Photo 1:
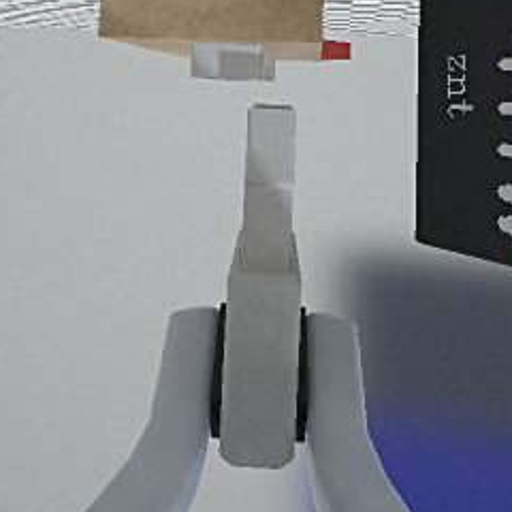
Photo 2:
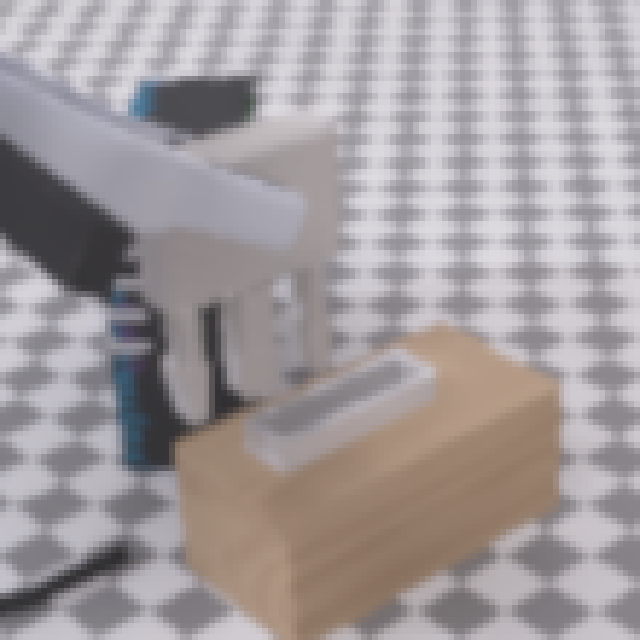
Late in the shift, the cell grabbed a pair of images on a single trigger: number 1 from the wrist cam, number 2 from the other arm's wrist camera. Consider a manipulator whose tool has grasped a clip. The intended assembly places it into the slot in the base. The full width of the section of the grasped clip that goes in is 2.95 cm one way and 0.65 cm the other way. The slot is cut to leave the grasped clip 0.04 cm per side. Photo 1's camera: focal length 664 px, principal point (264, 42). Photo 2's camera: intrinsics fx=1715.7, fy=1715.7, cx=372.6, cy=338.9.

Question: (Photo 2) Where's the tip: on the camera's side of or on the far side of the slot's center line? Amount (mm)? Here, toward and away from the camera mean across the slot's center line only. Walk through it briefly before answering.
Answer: Photo 2: tip at (253, 387), slot at (342, 395)
Photo 1: tip at (272, 106), slot at (238, 80)
Let g be the gap along the axis, d the offset away from photo 2's camera, and s the offset to the right in photo 2
s ≈ -14.6 mm
In photo 2 it looks 2.1 mm out along the axis: 0.85 g + 0.53 d + 0.02 s = 2.1
In photo 1 it looks 5.4 mm across the axis (right is positive): 0.87 d - 0.49 s = 5.4
Solving: g = 4.1 mm, d = -2.0 mm
=> 2.0 mm to the camera's side
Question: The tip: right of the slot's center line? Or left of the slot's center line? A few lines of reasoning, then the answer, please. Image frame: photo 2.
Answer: Tip at (253, 387), slot at (342, 395)
Gap along the axis ≈ 3.9 mm
Pushed straight in, it lands at (254, 408)
Its miss has a component of 88.1 px left
Scale that way ≈ 6.04 px/mm
Offset = 88.1 / 6.04 = 14.6 mm
=> Left
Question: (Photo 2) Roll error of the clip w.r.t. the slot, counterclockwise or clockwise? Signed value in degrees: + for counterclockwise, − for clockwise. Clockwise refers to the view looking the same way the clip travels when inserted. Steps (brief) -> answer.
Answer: Across its tip, its midline runs from (183, 415) to (319, 361)
Matched to the slot, that would run from (186, 418) to (316, 359)
So it's rolled about 4° clockwise
=> -4
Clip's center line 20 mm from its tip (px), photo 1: (266, 240)
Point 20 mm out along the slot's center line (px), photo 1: (234, 197)
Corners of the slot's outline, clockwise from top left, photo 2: (256, 421), (396, 355), (424, 371), (283, 438)
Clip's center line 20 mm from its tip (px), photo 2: (245, 281)
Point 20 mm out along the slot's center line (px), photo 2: (336, 290)
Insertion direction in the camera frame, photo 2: [0.04, 0.86, 0.50]
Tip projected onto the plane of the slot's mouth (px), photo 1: (273, 80)
